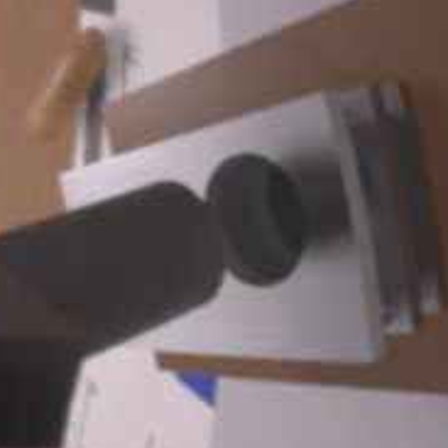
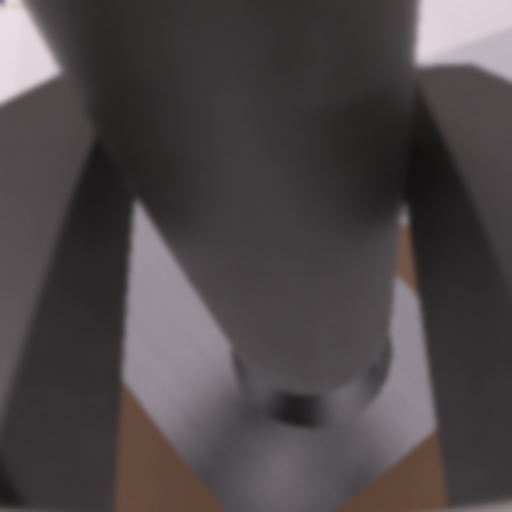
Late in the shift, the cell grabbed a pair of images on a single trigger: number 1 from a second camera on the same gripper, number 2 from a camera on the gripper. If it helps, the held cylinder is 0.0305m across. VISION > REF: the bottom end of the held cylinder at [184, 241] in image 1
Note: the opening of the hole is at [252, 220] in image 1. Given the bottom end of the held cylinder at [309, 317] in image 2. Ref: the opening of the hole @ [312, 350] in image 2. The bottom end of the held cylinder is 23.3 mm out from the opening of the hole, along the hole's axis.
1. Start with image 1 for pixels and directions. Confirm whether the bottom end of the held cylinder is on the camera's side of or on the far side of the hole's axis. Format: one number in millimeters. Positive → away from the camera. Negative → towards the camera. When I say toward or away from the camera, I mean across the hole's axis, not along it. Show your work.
Image 1: tip at [184, 241], hole at [252, 220]
Image 2: tip at [309, 317], hole at [312, 350]
Let g be the gap along the axis, d the offset away from image 1's camera, and s the offset downward in image 1
s ≈ -0.1 mm
In image 1 it looks 16.6 mm out along the axis: 0.65 g + 0.76 d = 16.6
In image 2 it looks -1.4 mm across the axis (right is positive): -0.82 d - 0.57 s = -1.4
Solving: g = 23.5 mm, d = 1.8 mm
Final answer: 1.8
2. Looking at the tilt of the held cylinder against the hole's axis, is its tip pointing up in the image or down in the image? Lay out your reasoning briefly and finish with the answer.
Tip at [184, 241]
30 mm back along its center line: [81, 282]
If it were straight, that would be at [83, 272]
The difference has a component of 8.9 px down in the image
At about 4.82 px/mm, that's 8.9 / 4.82 = 1.8 mm
Its rear end leans asin(1.8 / 30) = 3° that way, so its tip points up in the image
Final answer: Up
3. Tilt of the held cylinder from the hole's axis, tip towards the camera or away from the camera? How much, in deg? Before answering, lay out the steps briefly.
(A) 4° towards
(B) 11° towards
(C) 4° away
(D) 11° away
Tip at [184, 241]
30 mm back along its center line: [81, 282]
If it were straight, that would be at [83, 272]
The difference has a component of 5.6 px away from the camera
At about 2.69 px/mm, that's 5.6 / 2.69 = 2.1 mm
Its rear end leans asin(2.1 / 30) = 4° that way, so its tip points towards the camera
Final answer: A
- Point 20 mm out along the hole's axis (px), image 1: [199, 237]
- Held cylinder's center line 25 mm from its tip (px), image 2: [299, 278]
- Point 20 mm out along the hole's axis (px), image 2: [315, 328]
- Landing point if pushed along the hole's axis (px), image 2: [306, 344]
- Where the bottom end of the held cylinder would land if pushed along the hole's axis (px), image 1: [246, 222]
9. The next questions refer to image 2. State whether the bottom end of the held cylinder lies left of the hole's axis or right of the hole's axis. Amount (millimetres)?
1.2 mm left
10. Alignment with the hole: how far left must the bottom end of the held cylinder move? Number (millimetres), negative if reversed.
-1.2
